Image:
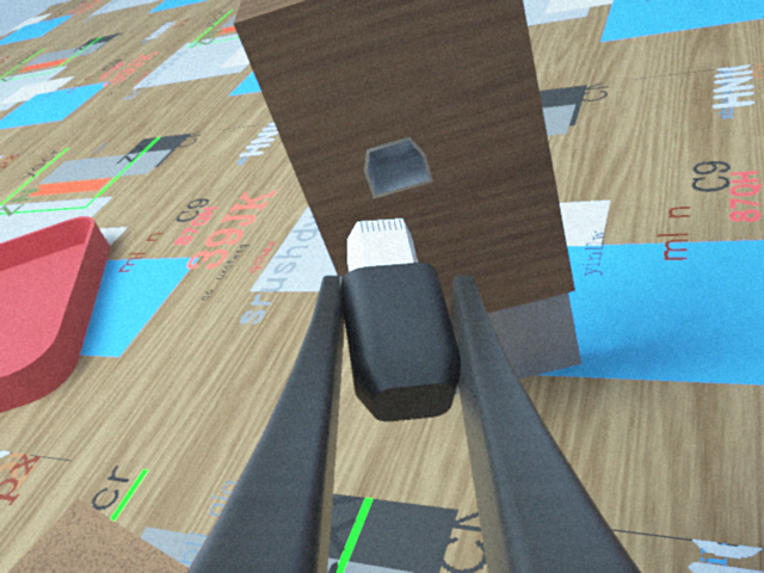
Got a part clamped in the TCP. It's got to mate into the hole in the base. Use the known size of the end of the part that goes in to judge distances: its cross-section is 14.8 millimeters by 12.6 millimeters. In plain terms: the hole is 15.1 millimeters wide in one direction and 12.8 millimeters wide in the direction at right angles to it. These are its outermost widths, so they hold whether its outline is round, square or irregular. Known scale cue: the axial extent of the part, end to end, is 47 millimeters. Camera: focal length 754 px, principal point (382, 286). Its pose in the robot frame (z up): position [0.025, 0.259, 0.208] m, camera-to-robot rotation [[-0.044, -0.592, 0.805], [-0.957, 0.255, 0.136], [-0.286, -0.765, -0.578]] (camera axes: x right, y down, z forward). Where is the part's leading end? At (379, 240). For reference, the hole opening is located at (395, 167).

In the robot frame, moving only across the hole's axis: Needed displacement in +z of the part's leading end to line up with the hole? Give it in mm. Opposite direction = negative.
+1
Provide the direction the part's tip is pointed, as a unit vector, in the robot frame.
[0.98, 0.05, 0.19]
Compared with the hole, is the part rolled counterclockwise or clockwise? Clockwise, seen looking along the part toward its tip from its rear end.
Clockwise
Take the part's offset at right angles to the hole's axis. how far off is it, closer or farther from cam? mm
farther, 2 mm
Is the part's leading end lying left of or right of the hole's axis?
Left
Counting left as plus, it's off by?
6 mm
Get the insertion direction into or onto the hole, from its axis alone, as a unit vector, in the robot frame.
[1.00, 0.00, 0.00]
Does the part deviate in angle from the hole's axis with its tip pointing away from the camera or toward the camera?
Toward
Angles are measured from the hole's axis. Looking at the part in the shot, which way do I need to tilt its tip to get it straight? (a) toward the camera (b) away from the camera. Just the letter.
b
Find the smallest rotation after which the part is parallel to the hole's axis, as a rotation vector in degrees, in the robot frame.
[0, 11, -3]
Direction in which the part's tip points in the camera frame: [-0.14, -0.71, 0.69]
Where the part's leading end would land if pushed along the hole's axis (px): (374, 176)
